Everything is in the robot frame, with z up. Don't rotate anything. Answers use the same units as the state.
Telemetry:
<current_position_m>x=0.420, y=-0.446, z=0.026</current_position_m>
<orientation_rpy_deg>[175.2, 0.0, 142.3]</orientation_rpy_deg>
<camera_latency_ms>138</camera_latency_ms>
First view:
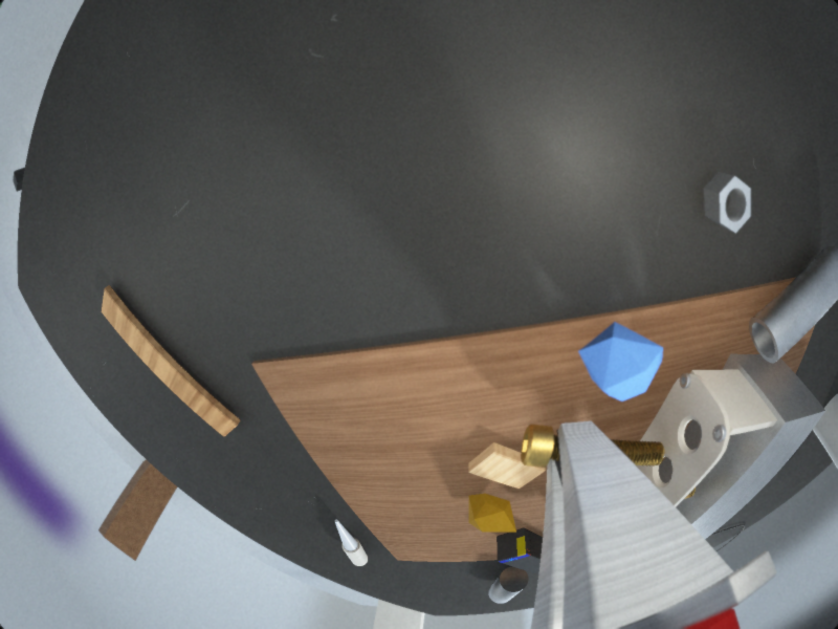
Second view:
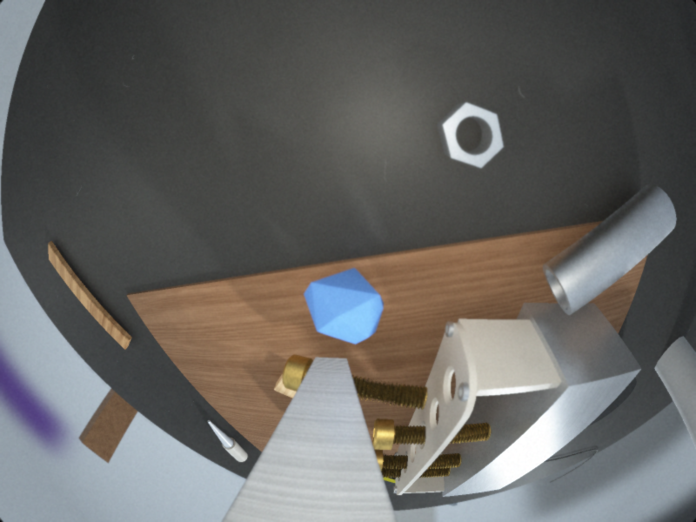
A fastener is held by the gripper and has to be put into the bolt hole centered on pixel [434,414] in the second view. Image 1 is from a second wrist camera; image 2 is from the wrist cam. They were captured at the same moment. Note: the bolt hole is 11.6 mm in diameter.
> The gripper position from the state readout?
x=0.420, y=-0.446, z=0.026
